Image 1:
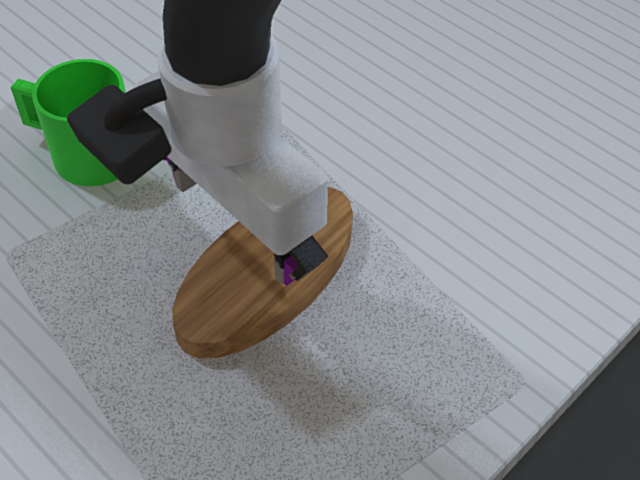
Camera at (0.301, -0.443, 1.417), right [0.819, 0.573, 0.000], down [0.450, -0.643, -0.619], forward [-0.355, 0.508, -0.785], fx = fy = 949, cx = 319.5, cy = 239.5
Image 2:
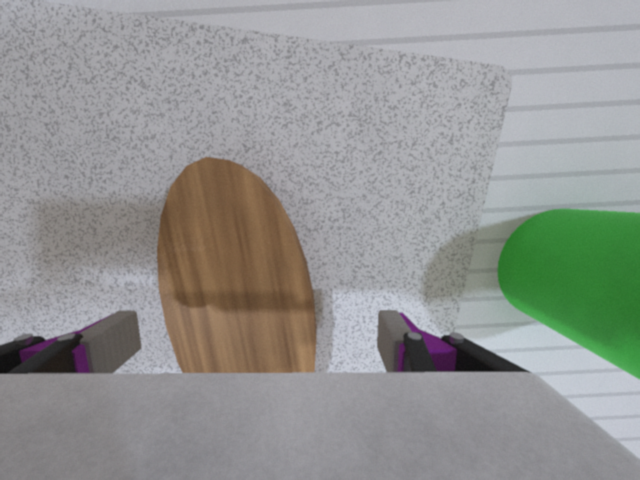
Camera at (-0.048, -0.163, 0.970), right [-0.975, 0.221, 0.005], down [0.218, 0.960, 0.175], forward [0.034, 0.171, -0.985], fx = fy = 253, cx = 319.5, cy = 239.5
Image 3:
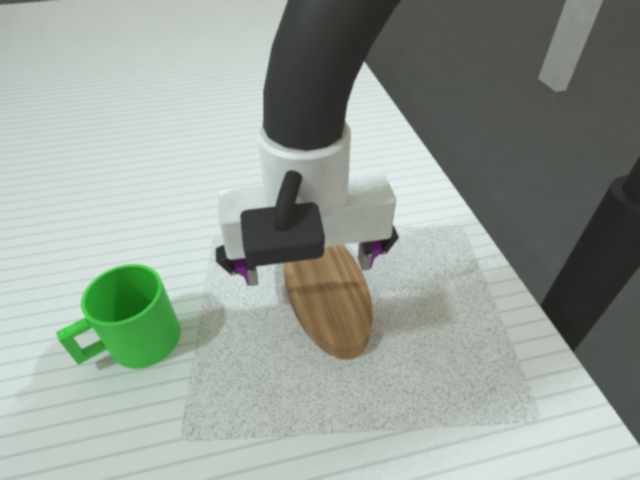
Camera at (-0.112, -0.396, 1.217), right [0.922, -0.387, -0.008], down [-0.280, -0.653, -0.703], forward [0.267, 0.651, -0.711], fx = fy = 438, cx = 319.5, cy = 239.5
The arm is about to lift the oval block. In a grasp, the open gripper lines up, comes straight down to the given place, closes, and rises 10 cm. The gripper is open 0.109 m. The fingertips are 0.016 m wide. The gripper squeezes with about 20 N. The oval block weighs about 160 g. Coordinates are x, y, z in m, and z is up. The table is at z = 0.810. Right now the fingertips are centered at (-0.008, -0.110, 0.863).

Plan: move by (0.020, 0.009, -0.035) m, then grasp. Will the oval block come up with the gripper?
Yes
